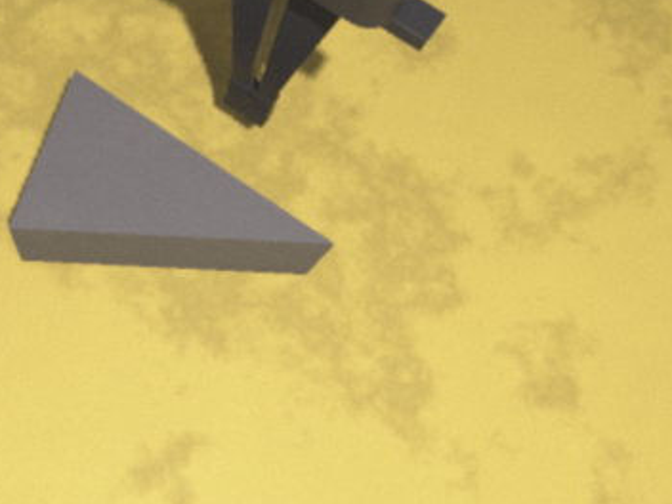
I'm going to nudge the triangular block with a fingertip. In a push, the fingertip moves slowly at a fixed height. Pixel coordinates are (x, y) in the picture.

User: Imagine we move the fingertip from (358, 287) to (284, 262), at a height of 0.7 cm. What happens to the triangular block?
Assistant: It slides along with almost no turn.
